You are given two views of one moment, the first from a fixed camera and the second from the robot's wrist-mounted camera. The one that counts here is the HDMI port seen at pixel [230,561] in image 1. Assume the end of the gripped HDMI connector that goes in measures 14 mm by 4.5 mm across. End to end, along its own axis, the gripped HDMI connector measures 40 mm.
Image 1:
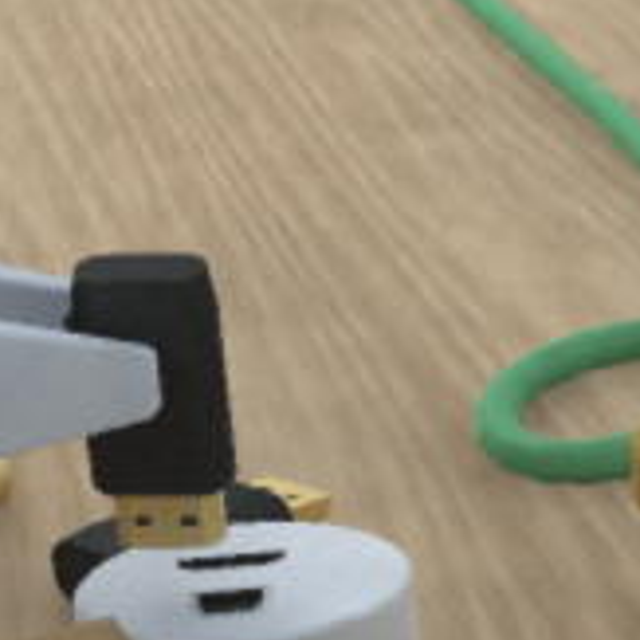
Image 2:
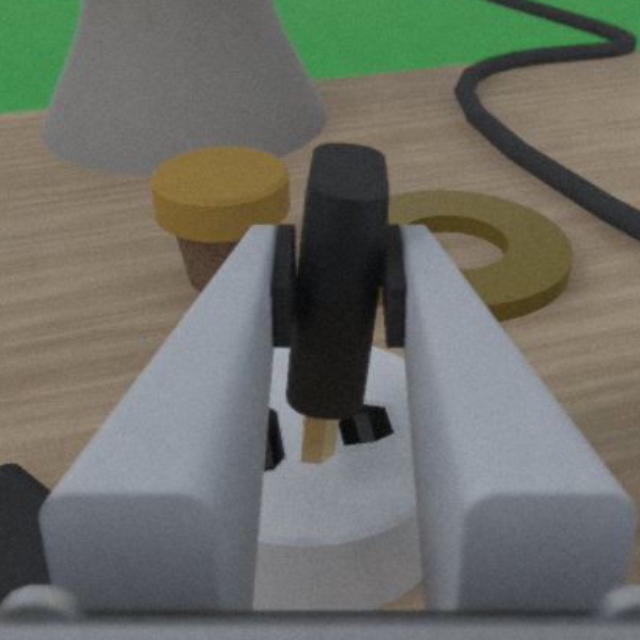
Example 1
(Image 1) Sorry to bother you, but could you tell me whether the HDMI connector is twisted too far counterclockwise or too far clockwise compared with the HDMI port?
Clockwise
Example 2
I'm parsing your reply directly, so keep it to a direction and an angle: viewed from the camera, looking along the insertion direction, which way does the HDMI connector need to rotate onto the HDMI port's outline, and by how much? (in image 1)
counterclockwise 11°
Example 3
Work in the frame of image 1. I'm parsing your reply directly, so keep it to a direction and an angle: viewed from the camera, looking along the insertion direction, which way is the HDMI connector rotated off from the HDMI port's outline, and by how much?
clockwise 11°
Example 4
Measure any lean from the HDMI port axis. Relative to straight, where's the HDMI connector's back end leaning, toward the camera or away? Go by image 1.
It's leaning toward the camera.
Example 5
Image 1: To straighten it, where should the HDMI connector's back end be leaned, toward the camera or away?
It should be leaned away from the camera.
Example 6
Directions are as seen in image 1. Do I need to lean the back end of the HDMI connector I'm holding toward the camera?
No.
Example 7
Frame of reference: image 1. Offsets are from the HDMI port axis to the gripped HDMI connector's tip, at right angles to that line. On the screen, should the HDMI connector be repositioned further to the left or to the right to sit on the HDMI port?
It should be repositioned further to the right.
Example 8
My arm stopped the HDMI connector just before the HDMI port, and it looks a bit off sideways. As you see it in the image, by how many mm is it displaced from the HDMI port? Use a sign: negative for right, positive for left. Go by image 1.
+7.4 mm
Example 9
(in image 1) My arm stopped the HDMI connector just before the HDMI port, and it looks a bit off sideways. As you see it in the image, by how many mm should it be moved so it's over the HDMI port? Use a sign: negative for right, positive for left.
-7.4 mm
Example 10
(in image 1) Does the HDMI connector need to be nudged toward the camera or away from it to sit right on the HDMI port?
Away from it
